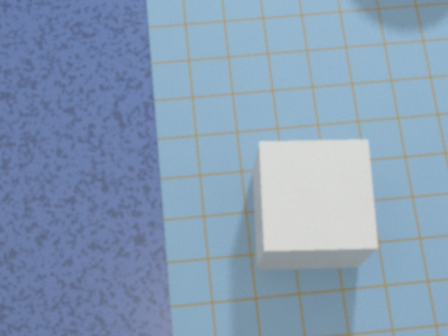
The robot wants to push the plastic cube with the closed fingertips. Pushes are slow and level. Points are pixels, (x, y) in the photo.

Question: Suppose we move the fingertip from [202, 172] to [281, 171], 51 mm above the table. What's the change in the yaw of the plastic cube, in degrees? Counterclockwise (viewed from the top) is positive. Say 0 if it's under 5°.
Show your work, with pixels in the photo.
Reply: In the photo, it goes mostly right.
The center of mass is at [310, 206]. Projected to the push's height, it's at [314, 199].
The push's line passes above the center of mass.
Pushing right, above the center of mass, turns it clockwise.
Answer: -9
